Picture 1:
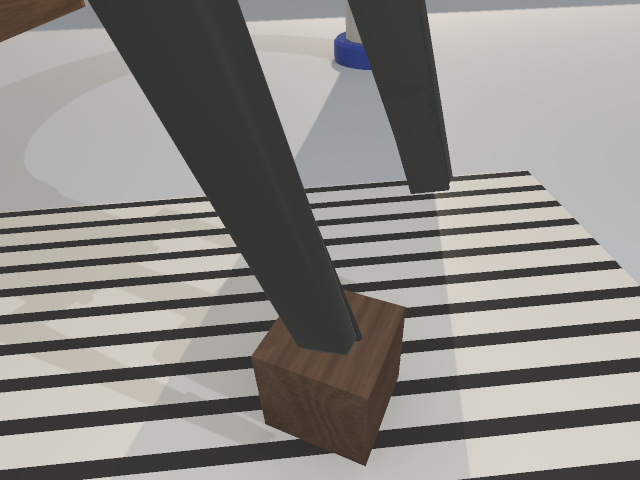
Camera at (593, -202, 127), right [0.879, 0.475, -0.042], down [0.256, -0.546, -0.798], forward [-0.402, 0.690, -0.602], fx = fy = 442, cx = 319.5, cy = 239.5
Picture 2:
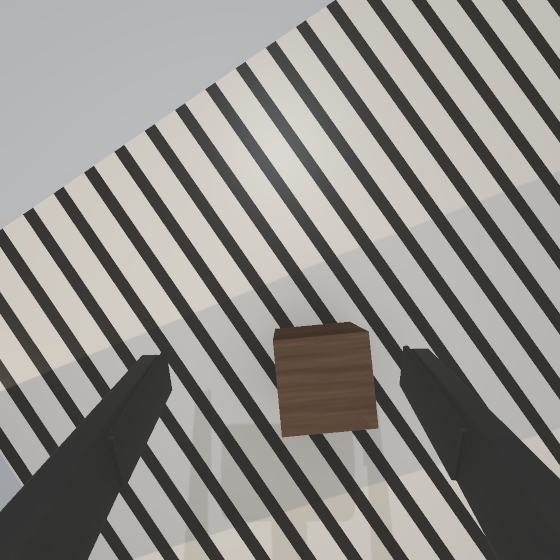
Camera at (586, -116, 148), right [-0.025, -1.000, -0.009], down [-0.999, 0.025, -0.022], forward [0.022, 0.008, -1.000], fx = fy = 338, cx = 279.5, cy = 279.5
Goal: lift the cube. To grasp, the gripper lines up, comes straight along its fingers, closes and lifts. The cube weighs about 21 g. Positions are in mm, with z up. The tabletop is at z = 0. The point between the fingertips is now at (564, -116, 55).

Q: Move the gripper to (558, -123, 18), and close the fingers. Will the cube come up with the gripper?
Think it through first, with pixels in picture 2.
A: Open fingertips: (221, 360) and (386, 356)
Their height above the table: 18 mm
Way in: clear.
The fingers overlap it by 18 mm from their tips.
Width at the pads: 32 mm
Once gripped, the pads press on it head-on.
Weight: about 21 g
Center of mass: (320, 372)
The pads can hold that.
Answer: Yes

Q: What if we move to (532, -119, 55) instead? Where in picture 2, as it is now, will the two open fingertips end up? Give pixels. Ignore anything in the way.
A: (182, 489) and (415, 484)
